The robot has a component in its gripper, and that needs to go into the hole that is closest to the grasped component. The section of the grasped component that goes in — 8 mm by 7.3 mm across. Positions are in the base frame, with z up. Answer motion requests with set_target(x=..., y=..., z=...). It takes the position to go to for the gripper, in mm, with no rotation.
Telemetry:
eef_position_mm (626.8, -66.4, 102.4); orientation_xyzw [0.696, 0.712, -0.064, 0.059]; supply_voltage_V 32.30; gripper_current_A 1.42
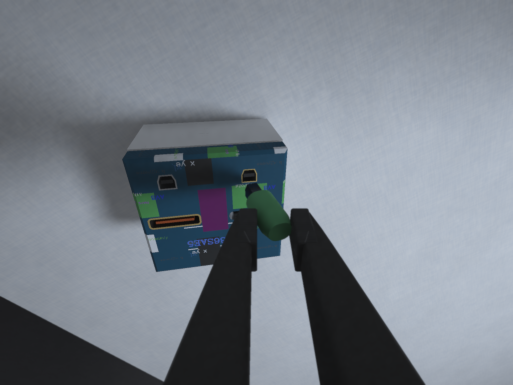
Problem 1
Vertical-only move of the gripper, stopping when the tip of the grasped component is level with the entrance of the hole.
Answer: set_target(x=626.8, y=-66.4, z=92.2)
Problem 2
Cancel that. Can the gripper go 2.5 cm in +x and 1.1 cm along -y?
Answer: set_target(x=651.8, y=-77.4, z=102.4)
